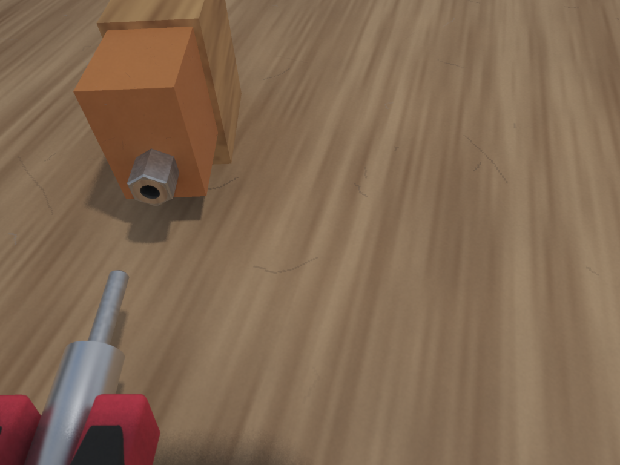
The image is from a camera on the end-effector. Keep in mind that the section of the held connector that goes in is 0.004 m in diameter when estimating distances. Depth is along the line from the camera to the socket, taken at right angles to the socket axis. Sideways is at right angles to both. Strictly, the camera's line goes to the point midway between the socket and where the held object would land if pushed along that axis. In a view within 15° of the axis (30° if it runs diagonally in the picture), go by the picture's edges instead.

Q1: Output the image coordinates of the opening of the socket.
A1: x=150, y=192
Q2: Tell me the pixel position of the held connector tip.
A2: x=119, y=273
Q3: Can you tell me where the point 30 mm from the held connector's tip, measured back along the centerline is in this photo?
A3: x=75, y=420
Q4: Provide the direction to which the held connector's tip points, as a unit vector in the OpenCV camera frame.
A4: [-0.01, -0.76, 0.64]
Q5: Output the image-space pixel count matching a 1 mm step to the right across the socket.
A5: 4.5
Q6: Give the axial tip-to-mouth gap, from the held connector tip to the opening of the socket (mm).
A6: 21.4 mm
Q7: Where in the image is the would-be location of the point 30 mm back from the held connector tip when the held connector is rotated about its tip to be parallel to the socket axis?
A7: x=75, y=420
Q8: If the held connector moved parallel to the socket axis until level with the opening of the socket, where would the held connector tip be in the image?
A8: x=142, y=200
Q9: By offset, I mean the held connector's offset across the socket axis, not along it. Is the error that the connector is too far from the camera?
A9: Yes
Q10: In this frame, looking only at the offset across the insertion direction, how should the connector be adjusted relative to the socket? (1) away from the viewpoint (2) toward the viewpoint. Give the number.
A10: 2
